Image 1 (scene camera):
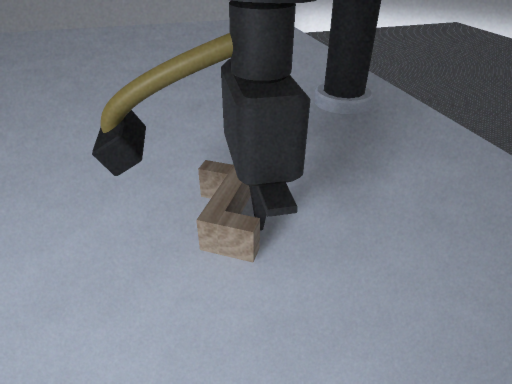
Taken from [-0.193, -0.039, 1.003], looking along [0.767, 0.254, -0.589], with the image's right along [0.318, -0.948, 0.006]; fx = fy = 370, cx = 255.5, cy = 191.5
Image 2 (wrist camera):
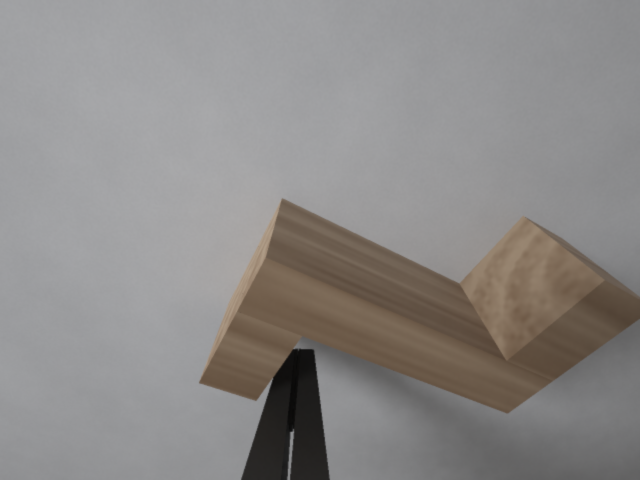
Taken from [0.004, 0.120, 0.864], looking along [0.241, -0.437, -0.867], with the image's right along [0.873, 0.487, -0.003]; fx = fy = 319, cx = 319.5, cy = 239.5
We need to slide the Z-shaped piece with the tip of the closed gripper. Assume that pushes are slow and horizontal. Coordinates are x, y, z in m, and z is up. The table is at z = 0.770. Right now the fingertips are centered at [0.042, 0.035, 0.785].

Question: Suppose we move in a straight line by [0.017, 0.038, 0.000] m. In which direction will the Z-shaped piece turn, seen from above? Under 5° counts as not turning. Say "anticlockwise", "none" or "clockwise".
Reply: none

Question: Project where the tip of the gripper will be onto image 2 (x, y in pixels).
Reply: [399, 298]

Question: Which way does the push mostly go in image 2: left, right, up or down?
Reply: right

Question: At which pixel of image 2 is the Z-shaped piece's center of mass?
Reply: [394, 305]
